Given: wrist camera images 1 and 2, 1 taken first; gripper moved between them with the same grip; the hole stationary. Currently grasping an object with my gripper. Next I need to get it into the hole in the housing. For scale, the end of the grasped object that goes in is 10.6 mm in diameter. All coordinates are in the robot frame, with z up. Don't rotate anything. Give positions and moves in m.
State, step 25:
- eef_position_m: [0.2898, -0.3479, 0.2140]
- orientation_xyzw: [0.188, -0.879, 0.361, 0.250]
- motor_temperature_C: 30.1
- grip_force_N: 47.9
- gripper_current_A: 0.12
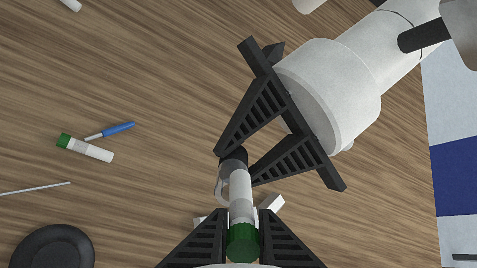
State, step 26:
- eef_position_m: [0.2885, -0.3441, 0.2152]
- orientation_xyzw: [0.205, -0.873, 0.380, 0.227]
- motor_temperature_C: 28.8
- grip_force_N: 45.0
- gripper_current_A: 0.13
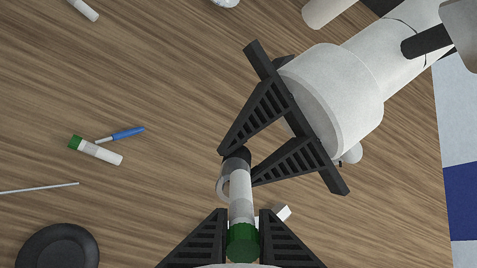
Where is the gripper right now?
[0.2885, -0.3441, 0.2152]
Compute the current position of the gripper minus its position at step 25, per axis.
[-0.0013, 0.0038, 0.0012]
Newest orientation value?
[0.205, -0.873, 0.380, 0.227]
